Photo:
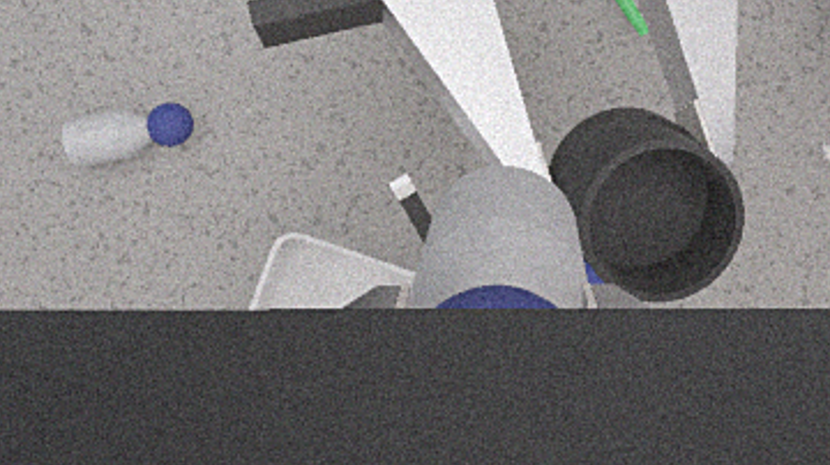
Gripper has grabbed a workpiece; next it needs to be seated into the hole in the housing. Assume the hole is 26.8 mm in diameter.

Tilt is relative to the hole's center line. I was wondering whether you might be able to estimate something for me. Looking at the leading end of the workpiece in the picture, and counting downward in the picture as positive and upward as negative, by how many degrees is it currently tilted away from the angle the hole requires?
-3°
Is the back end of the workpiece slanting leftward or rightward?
It slants leftward.
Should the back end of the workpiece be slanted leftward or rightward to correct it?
It should be slanted rightward.
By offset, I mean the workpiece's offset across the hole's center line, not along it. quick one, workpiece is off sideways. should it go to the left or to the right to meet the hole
to the right
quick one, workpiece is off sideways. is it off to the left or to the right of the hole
to the left
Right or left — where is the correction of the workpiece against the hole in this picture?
Right
